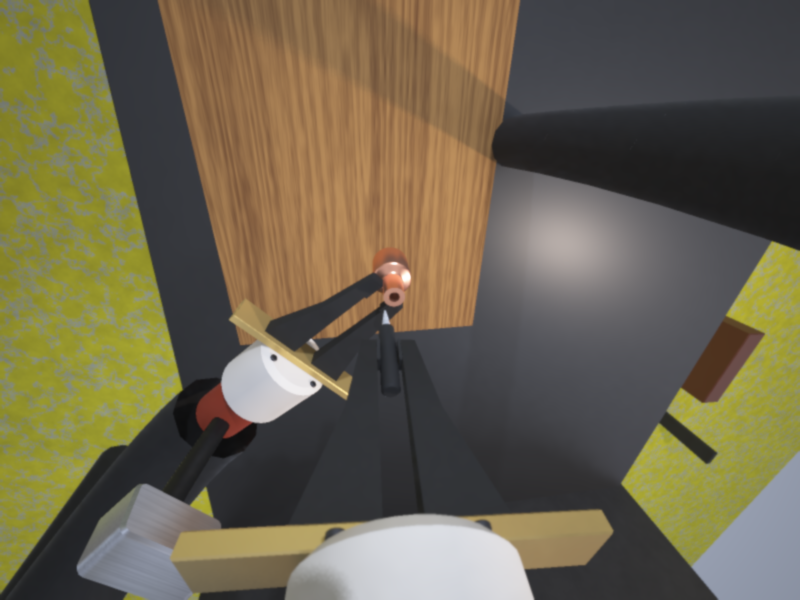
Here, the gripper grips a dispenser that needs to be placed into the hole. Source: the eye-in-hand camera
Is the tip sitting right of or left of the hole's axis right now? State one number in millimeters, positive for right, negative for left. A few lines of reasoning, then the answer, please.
Tip at (384, 311), hole at (394, 297)
Gap along the axis ≈ 8.8 mm
Pushed straight in, it lands at (384, 303)
Its miss has a component of 10.5 px left
Scale that way ≈ 1.68 px/mm
Offset = 10.5 / 1.68 = 6.2 mm
Final answer: -6.2

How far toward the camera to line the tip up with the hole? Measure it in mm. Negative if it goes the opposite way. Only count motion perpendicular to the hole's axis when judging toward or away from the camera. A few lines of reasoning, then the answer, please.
Tip at (384, 311), hole at (394, 297)
Gap along the axis ≈ 8.8 mm
Pushed straight in, it lands at (384, 303)
Its miss has a component of 4.8 px away from the camera
Scale that way ≈ 1.43 px/mm
Offset = 4.8 / 1.43 = 3.4 mm
Final answer: 3.4

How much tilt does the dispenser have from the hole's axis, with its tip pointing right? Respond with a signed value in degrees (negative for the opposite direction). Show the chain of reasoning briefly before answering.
Tip at (384, 311)
50 mm back along its center line: (389, 373)
If it were straight, that would be at (389, 373)
The difference has a component of 0.0 px left
At about 2.27 px/mm, that's 0.0 / 2.27 = 0.0 mm
Its back end leans asin(0.0 / 50) = 0° that way
Final answer: 0

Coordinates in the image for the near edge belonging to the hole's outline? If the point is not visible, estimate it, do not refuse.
(393, 292)

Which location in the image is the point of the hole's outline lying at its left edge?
(388, 297)

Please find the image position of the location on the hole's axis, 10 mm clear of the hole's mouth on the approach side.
(395, 306)

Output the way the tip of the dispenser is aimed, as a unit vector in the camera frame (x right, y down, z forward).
[-0.08, -0.52, 0.85]
